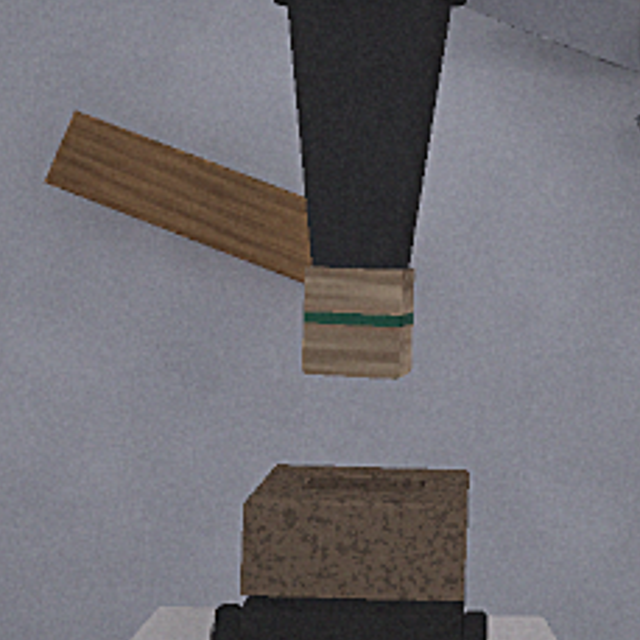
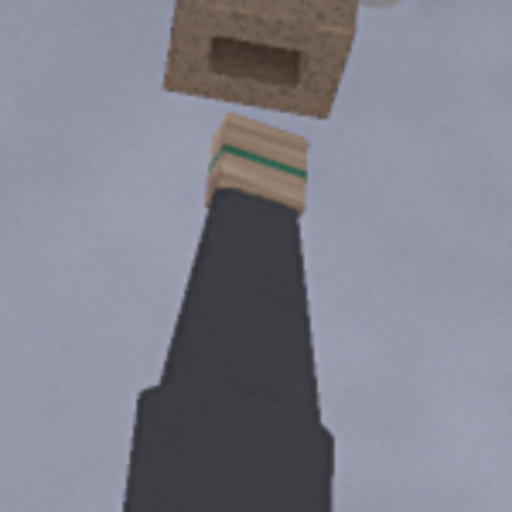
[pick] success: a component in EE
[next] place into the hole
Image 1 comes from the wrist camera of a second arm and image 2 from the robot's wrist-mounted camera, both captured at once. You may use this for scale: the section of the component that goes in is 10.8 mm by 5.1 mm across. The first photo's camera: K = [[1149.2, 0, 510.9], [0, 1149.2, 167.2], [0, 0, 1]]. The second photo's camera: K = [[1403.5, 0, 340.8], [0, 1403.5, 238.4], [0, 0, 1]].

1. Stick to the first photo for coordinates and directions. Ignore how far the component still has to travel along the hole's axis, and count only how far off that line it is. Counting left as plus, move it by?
-1.3 mm
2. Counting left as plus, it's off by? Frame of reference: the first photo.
1.3 mm
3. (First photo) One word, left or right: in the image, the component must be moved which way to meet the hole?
right
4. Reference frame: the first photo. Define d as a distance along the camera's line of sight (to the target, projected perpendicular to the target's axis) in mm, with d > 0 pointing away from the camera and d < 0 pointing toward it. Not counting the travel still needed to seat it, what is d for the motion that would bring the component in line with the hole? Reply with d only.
-1.3
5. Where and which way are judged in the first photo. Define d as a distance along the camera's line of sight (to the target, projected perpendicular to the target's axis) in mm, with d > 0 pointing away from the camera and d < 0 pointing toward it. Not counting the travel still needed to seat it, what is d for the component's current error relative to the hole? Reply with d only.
1.3
